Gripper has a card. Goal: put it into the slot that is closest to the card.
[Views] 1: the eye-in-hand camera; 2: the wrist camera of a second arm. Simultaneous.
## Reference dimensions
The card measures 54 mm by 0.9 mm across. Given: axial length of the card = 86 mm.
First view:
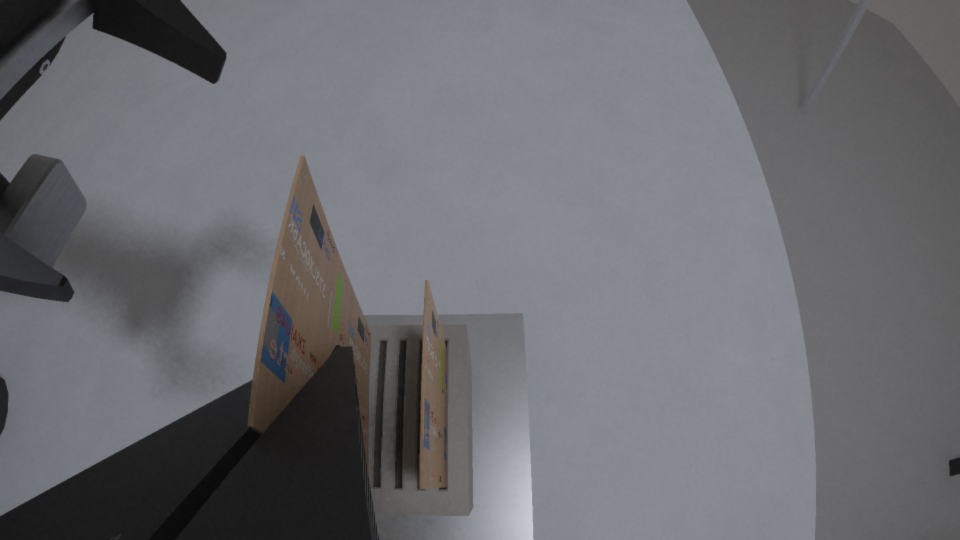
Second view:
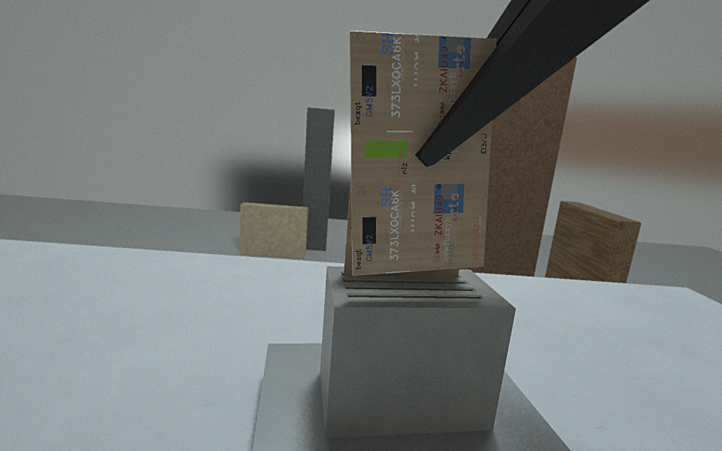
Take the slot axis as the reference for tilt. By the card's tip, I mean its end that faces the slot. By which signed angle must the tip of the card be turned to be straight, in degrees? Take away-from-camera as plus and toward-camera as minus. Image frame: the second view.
+2°
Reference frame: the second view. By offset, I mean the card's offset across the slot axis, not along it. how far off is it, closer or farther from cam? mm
closer, 1.3 mm
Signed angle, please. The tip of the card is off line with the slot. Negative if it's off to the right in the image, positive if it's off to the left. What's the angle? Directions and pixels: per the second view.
-5°
